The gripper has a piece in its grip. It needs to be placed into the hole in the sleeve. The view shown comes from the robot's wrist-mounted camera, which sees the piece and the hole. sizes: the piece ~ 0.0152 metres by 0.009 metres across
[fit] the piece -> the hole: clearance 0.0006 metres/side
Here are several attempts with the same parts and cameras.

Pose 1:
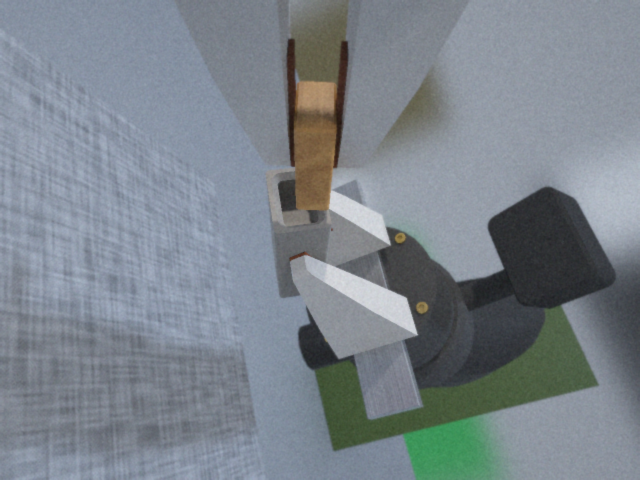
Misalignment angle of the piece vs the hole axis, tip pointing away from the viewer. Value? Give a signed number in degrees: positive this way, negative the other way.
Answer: 1

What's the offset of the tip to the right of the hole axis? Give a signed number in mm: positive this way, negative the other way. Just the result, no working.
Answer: 4.4

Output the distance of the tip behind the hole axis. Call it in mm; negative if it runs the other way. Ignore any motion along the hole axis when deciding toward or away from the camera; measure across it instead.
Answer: -1.3

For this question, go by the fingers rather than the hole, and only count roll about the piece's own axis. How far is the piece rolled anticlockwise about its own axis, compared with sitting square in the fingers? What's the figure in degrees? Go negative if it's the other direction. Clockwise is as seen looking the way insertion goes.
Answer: 0

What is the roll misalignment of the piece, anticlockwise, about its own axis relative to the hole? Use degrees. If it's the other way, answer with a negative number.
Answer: -11

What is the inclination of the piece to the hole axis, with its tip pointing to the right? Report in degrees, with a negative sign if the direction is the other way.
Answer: 1

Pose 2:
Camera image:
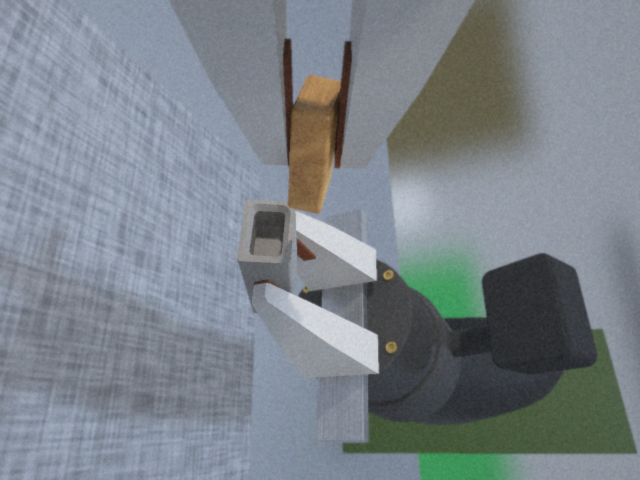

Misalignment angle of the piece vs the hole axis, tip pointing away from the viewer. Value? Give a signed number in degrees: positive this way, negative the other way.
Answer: -9

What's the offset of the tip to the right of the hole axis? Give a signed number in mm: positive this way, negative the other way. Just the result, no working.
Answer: 13.1

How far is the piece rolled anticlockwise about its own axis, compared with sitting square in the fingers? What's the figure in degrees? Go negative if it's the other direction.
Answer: -12

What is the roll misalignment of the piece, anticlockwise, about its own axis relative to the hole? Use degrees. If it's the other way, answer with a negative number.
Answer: -11

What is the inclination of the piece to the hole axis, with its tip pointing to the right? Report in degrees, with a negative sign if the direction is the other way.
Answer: -4

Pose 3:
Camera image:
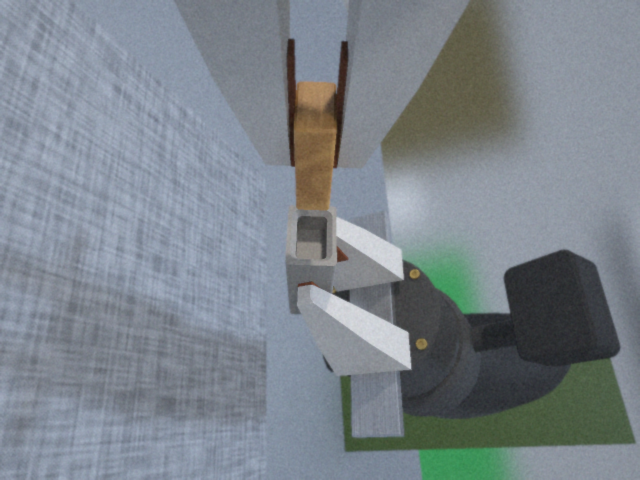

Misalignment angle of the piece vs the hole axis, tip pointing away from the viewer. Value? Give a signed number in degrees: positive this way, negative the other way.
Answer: 0

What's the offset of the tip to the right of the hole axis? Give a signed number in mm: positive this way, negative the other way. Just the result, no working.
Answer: 0.0

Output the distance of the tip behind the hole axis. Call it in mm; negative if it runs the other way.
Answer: 0.0

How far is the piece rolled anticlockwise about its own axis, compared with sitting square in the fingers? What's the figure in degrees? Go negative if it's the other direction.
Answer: 0

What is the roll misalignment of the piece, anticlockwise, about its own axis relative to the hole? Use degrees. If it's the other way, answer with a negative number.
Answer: 0

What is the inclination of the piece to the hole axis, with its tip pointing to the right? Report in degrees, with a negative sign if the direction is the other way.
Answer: 0

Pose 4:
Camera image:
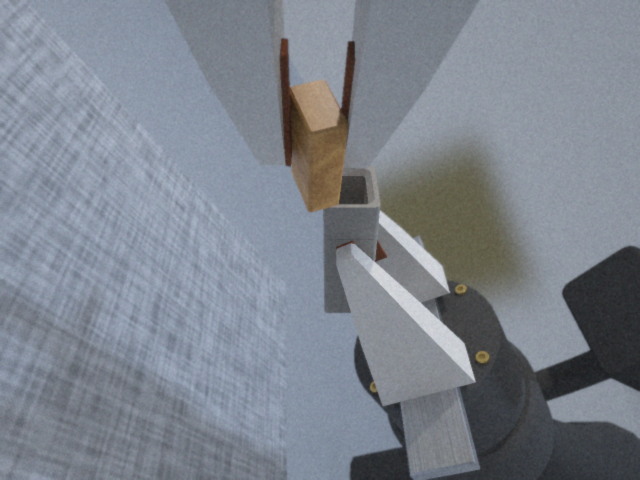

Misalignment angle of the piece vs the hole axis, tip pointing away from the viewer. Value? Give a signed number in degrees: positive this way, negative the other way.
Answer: 20

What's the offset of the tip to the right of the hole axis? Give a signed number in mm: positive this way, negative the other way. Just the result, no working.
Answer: -10.3

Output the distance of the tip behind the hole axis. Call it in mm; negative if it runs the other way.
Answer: -10.2

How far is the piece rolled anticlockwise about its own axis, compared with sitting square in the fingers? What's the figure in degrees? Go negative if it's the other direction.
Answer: 21

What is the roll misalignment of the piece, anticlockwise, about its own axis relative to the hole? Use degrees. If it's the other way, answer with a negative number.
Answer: 21

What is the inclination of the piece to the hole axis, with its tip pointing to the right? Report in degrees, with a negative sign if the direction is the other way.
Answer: -3

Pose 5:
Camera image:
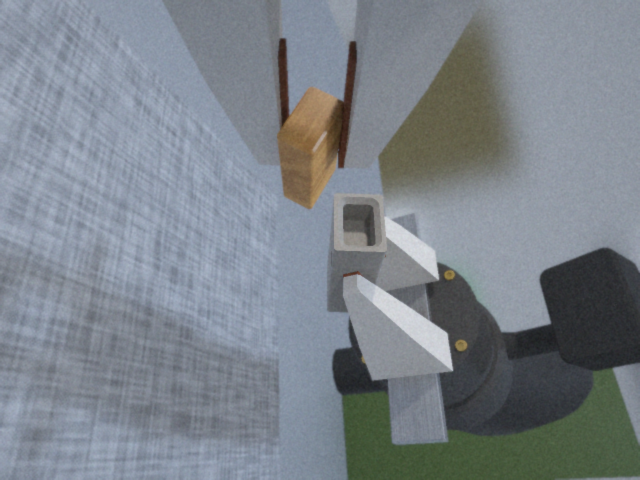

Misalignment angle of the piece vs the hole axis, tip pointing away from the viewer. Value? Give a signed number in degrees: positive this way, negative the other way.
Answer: 14

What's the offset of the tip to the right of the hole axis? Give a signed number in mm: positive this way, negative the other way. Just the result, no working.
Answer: -16.0

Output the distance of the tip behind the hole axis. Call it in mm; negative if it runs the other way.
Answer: -2.6

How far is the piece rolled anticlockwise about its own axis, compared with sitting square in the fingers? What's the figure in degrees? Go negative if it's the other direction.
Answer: -27

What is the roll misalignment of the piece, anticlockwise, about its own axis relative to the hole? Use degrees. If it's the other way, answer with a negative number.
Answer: -27

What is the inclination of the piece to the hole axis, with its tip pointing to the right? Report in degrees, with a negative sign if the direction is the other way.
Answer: -1

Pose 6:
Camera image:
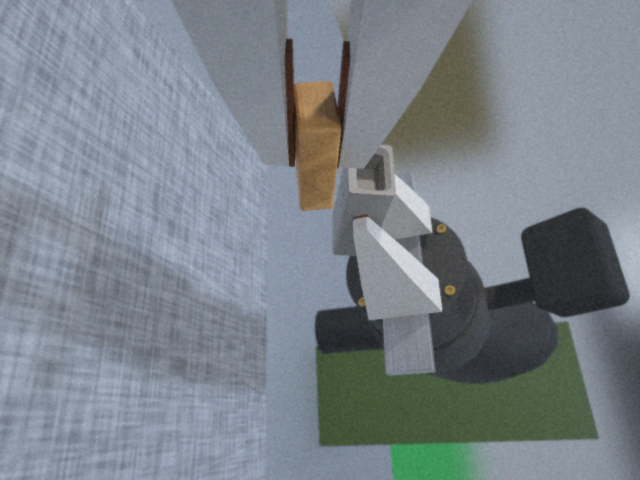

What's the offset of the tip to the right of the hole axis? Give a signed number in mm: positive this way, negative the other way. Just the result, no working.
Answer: -16.0

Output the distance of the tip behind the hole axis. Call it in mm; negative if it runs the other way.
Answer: -30.0

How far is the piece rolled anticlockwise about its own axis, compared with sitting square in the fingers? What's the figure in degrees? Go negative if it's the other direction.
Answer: 8

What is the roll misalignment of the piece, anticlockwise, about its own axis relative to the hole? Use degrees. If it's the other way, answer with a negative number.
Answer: 8

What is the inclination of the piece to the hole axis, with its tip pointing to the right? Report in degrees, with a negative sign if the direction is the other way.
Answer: 4

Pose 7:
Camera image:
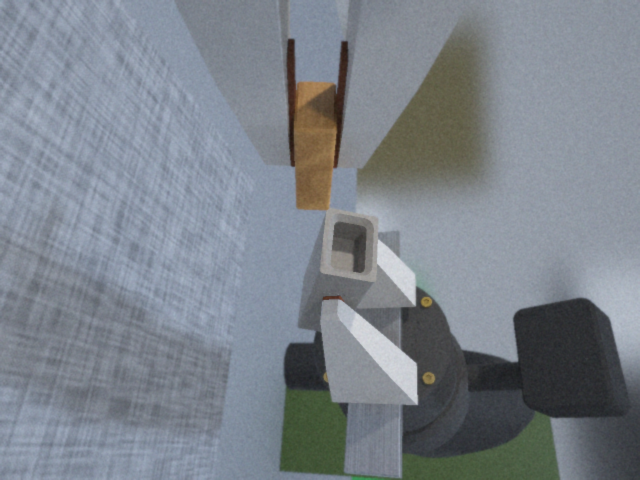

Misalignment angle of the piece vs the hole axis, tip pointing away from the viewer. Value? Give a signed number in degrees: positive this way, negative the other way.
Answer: 4

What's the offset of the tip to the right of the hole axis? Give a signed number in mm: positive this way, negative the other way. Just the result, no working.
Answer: -15.4

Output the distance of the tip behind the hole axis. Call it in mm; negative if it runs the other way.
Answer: 5.4

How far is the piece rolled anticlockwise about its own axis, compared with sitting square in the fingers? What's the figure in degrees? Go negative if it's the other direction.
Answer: 0

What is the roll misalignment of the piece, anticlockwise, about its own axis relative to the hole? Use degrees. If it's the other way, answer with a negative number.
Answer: 5

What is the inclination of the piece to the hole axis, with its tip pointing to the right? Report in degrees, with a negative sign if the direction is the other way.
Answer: 8

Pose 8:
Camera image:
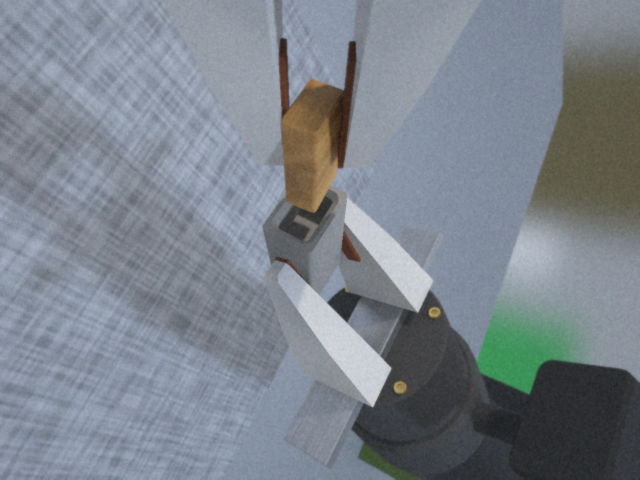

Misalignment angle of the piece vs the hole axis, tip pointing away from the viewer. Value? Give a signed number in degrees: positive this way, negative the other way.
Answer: -2

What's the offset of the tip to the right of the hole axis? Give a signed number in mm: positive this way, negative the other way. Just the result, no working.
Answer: 1.9

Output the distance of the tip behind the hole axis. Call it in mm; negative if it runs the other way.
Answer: 2.9

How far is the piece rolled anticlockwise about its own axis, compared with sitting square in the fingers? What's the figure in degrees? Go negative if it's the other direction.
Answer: -24

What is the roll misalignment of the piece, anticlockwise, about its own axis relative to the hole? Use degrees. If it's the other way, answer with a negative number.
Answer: 4

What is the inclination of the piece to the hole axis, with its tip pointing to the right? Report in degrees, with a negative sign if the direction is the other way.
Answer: -1
